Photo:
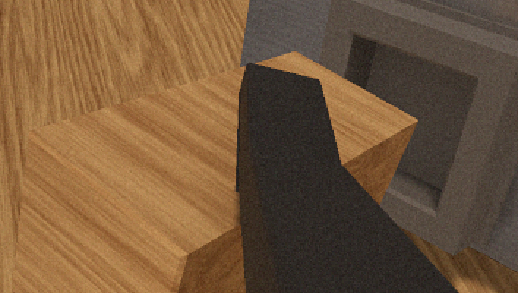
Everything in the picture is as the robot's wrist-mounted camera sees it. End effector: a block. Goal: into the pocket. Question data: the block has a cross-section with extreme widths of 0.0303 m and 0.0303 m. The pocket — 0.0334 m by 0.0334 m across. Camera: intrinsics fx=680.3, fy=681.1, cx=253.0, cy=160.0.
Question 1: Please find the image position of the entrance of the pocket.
[391, 122]

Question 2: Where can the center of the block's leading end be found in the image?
[331, 145]

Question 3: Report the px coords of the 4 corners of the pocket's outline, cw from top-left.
[351, 34], [474, 80], [433, 212], [325, 156]

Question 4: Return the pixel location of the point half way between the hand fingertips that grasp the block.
[253, 170]

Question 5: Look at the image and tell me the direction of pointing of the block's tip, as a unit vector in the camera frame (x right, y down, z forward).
[0.60, -0.29, 0.75]

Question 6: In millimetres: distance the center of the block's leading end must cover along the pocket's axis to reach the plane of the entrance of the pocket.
25.7 mm

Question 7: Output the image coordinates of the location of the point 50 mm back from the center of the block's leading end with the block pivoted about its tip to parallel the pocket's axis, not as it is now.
[145, 212]

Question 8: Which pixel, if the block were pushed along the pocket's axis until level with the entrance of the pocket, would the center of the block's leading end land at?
[396, 121]

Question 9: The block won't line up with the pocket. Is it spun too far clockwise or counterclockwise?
It's spun 9° too far clockwise.

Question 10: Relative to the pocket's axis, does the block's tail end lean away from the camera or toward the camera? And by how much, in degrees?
Toward, 5°

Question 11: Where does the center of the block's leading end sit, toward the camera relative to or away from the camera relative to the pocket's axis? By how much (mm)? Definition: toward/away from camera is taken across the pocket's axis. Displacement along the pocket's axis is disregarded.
Toward, 1.3 mm

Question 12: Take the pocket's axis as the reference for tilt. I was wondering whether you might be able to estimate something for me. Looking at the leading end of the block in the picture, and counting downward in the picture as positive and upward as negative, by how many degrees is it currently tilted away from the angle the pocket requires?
-5°

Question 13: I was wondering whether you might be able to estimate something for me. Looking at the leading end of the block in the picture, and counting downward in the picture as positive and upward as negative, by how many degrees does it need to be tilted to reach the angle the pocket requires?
+5°

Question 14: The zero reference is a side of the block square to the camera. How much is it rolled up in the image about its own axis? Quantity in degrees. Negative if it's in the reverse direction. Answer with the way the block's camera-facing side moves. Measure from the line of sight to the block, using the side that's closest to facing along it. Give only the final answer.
35

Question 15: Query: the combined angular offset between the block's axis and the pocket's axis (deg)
7°
